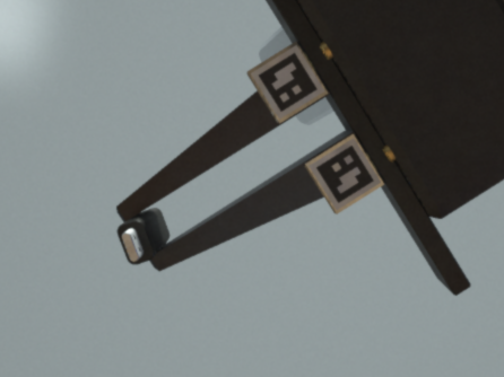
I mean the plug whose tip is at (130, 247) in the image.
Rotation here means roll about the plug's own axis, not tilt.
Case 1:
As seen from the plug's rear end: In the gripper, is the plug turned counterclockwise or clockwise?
counterclockwise
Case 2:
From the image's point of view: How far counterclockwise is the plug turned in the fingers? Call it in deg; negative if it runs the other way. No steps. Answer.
-13
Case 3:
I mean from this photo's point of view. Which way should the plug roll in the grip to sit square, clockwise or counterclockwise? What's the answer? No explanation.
counterclockwise
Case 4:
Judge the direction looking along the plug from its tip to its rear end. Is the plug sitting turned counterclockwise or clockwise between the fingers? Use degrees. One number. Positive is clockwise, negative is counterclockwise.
13
